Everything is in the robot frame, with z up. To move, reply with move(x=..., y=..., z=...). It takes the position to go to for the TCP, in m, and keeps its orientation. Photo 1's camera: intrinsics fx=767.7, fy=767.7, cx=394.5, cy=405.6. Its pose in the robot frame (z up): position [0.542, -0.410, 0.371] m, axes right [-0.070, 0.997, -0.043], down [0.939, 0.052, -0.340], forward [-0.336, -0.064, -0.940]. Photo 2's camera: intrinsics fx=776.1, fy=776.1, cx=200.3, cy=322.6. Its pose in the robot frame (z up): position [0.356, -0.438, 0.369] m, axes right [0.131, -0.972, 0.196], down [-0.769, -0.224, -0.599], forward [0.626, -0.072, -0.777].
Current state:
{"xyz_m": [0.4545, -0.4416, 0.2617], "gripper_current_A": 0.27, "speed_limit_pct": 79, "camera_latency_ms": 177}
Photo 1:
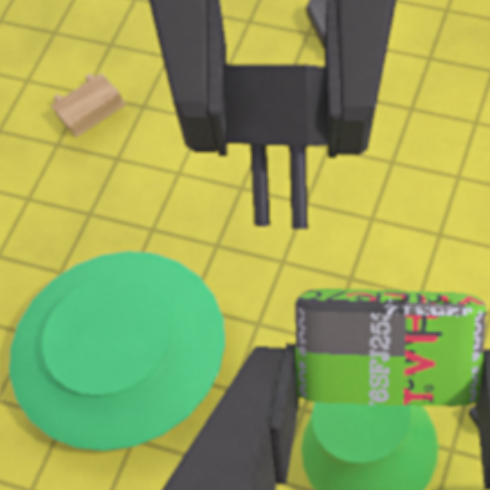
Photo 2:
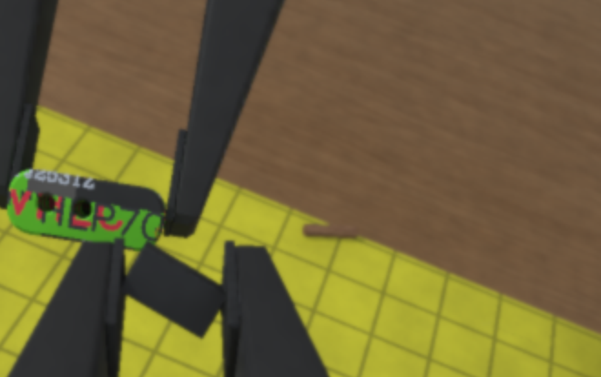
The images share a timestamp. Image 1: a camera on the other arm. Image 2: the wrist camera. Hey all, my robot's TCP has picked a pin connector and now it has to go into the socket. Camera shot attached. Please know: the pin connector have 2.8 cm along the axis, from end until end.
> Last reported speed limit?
79%
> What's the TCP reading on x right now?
0.4545
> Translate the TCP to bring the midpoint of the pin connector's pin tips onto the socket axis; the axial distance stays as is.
move(x=0.4600, y=-0.4154, z=0.2674)
